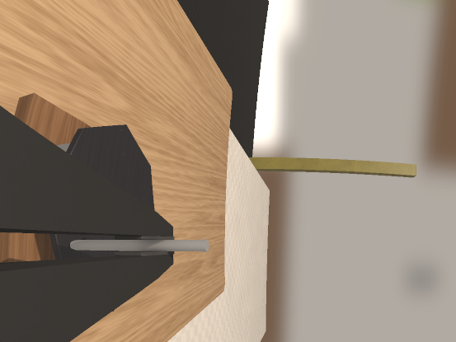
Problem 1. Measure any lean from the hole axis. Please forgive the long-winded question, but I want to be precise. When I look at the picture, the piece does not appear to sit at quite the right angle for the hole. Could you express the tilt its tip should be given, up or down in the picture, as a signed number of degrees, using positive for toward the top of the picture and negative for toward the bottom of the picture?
+2°

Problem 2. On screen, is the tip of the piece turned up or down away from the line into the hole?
down

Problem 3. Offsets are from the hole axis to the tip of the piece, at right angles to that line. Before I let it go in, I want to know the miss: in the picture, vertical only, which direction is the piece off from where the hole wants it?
Down

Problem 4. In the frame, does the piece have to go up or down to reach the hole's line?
It has to go up in the frame.

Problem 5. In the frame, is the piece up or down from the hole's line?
It's down from the line in the frame.

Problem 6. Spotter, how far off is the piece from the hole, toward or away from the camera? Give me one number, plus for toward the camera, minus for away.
+13 mm

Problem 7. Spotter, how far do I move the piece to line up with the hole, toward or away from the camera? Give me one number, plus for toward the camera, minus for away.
-13 mm
